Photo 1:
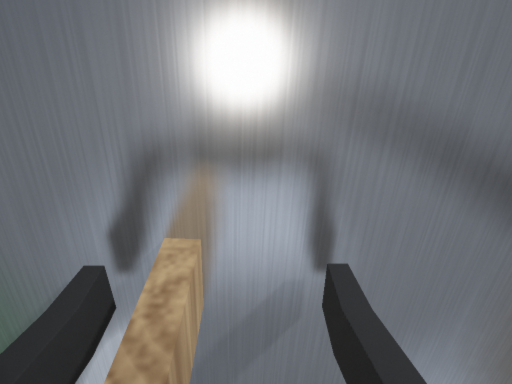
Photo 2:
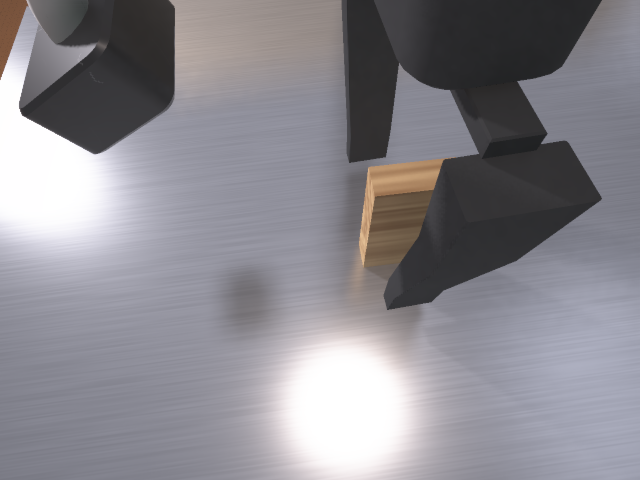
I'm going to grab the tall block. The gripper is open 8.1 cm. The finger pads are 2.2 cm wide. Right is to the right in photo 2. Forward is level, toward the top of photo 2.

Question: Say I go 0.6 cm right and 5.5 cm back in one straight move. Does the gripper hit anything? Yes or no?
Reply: Yes
